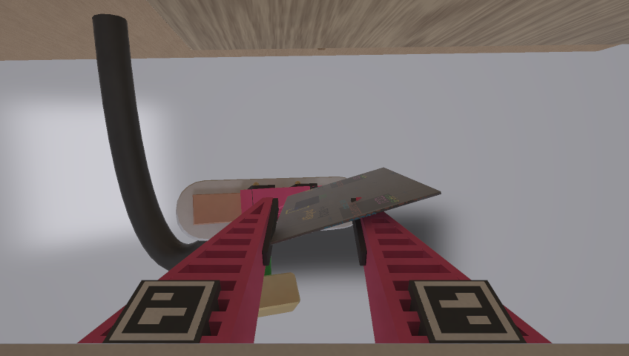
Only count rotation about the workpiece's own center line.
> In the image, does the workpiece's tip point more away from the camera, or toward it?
away
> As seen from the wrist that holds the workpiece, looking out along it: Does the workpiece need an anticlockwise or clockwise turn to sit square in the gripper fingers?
clockwise
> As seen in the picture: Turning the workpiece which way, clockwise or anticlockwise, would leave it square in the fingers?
clockwise
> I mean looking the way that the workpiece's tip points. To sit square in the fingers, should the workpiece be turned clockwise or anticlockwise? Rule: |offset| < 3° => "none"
clockwise
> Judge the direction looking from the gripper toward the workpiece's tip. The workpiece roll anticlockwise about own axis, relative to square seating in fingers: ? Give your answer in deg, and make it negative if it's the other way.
17
